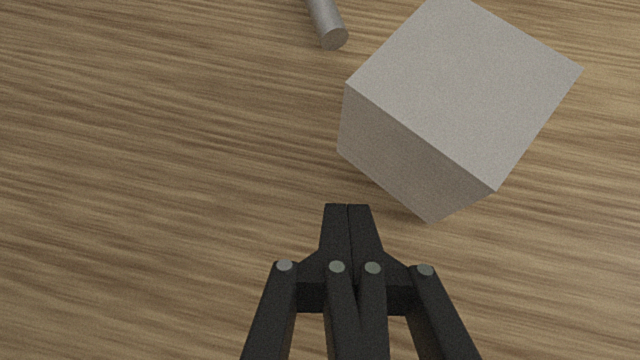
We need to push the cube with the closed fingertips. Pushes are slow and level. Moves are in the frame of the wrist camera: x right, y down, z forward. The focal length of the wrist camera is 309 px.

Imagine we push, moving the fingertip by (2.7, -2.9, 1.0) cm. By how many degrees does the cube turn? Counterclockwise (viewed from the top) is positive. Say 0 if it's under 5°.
0
